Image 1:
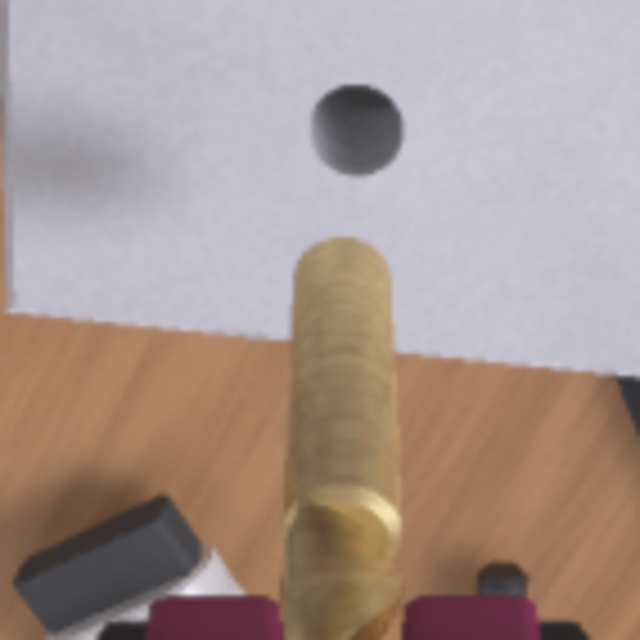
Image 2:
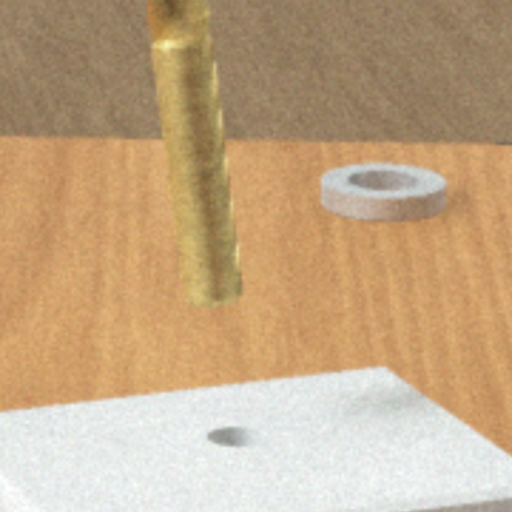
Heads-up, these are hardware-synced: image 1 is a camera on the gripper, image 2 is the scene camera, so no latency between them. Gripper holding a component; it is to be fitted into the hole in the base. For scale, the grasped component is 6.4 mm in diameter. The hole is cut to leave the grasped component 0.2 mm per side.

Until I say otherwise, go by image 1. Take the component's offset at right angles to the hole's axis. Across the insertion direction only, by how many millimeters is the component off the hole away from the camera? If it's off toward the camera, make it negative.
+5.2 mm
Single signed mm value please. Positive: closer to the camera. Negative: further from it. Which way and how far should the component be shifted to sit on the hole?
5.2
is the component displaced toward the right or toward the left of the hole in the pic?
toward the right
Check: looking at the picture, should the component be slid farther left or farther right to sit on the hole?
Farther left
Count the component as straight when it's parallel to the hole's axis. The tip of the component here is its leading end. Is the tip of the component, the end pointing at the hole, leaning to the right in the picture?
No
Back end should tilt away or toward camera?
toward
